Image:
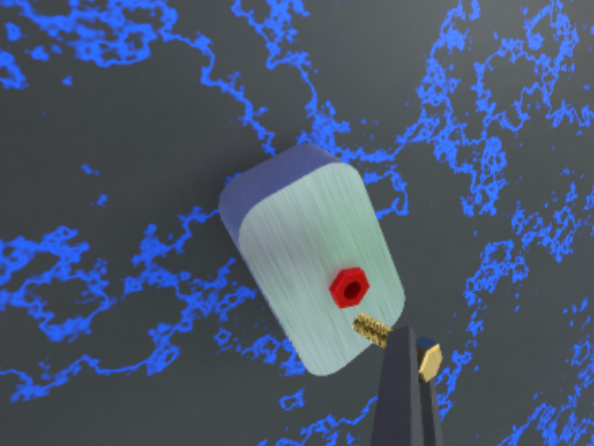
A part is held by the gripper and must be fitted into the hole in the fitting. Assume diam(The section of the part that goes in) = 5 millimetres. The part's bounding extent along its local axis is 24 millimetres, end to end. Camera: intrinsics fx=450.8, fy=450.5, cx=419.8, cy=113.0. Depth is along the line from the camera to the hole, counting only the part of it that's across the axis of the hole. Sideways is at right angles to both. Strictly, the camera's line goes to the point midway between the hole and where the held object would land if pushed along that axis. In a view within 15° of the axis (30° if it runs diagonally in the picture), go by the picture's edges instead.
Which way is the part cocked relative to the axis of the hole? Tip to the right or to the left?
left

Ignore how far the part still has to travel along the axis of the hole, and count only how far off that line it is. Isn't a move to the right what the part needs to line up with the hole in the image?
Yes

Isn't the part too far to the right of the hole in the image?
No

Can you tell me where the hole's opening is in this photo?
(352,290)

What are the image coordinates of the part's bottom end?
(359,321)

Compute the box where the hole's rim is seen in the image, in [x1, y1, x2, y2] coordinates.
[343, 281, 361, 299]

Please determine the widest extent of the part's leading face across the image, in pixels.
20 px

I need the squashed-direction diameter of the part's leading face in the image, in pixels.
11 px

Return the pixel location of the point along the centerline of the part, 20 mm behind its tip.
(418,356)

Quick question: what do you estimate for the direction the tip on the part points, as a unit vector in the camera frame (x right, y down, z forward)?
[-0.78, -0.12, 0.61]

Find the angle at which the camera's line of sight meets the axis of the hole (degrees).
42 deg

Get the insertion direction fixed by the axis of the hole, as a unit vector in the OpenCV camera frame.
[-0.59, -0.19, 0.79]

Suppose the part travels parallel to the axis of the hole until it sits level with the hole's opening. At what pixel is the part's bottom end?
(341,300)
